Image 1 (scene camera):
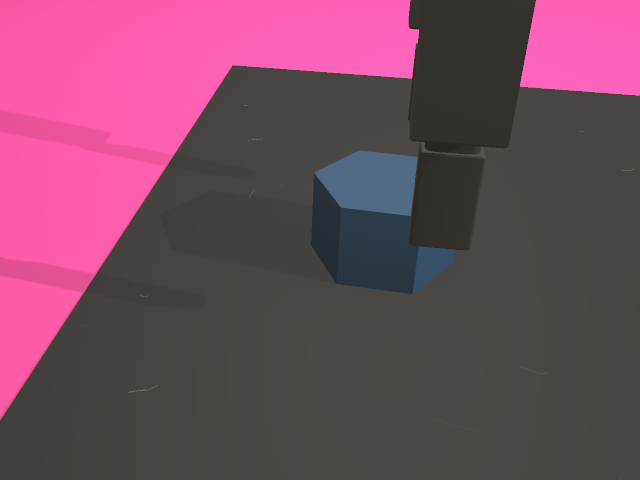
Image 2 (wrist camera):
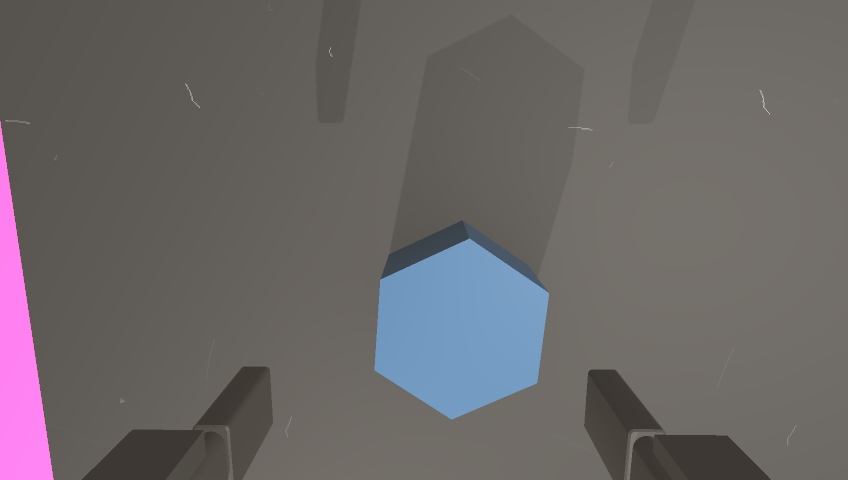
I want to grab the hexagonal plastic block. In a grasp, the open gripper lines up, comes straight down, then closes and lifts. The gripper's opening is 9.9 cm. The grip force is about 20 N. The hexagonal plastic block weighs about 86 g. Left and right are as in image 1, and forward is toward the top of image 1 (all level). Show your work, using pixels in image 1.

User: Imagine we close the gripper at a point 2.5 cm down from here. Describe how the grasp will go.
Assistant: Open fingertips: (429, 294) and (424, 173)
Their height above the table: 2.3 cm
Way in: clear.
The fingers overlap it by 1.4 cm from their tips.
Width at the pads: 5.5 cm
Once gripped, the pads press on it head-on.
Weight: about 86 g
Center of mass: (384, 218), 1.7 cm horizontally from the middle of where it's gripped
The pads can hold that.
Answer: It's held firmly, and lifts cleanly.
